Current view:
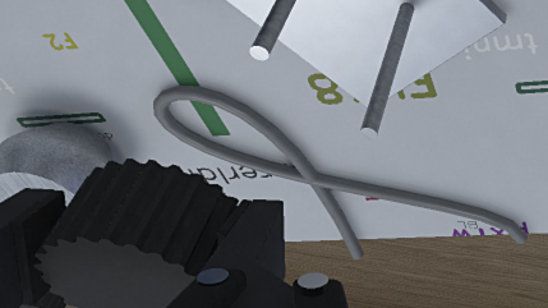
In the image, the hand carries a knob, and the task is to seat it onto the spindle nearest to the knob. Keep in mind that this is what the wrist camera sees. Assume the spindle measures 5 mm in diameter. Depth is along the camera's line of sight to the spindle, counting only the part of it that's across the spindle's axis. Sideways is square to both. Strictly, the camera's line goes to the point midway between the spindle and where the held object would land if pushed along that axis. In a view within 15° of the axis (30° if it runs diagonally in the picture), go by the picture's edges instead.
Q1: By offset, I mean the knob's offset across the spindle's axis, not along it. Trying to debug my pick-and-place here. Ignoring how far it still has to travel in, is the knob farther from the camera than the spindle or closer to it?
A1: Closer
